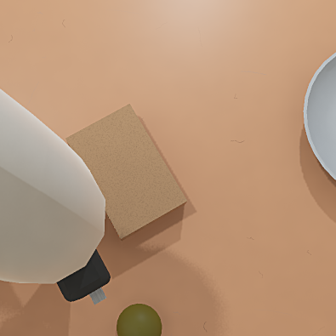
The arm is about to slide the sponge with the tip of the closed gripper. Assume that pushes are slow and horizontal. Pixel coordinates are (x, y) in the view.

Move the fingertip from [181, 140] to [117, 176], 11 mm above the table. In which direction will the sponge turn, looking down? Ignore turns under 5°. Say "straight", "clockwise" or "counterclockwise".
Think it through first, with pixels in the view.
In the view, it goes mostly left.
The center of mass is at [125, 172].
The push's line passes through the center of mass.
Pushing left, through the center of mass, slides it with almost no turn.
Answer: straight
